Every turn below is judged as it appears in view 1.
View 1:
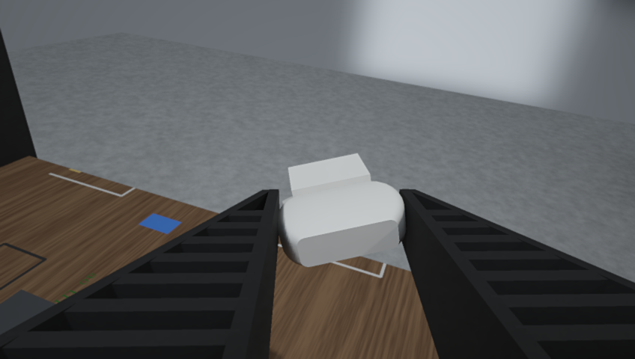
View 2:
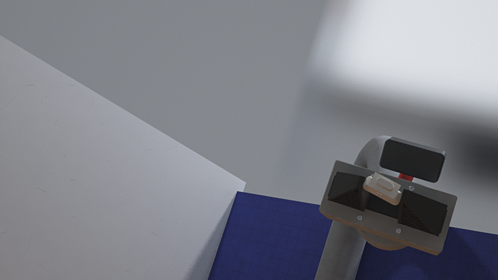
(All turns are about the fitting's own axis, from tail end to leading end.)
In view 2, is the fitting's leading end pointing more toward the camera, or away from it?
Toward
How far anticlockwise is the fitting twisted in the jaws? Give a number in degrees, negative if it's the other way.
+10
